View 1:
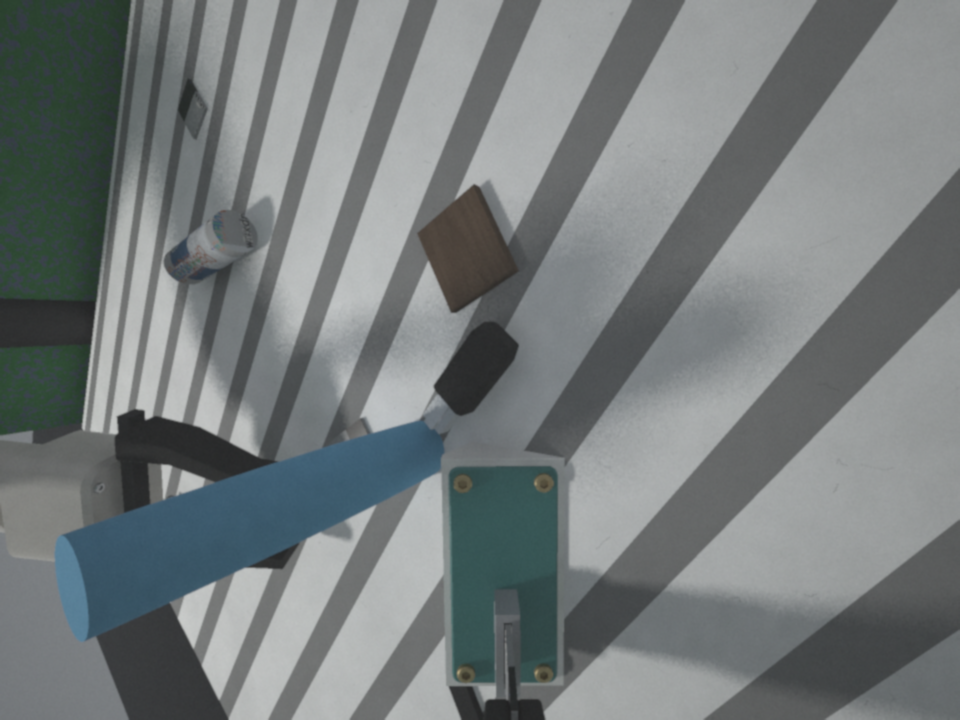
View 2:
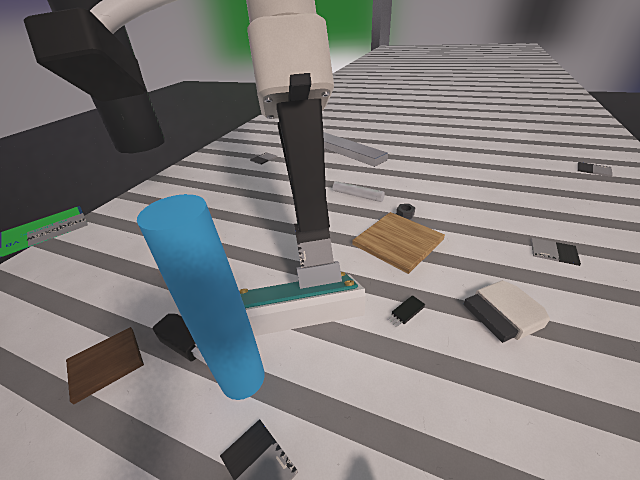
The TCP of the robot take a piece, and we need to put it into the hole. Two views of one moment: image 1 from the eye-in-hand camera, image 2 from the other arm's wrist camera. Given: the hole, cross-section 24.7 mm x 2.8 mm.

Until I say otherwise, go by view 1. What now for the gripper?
It's lined up and straight, so push it straight in.
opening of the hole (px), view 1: (508, 656)
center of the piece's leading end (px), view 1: (508, 656)
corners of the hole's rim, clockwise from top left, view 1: (503, 623), (511, 623), (512, 689), (504, 689)
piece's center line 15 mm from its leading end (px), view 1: (510, 695)
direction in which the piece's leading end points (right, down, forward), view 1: [0.01, -0.08, 1.00]
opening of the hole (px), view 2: (317, 265)
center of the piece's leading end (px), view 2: (317, 264)
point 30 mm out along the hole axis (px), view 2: (311, 224)
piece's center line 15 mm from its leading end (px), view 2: (314, 244)
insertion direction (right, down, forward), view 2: [0.14, 0.98, 0.11]
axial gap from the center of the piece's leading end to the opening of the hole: 0 mm
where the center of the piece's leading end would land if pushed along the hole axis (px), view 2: (317, 265)
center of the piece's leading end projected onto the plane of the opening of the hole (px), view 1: (508, 655)
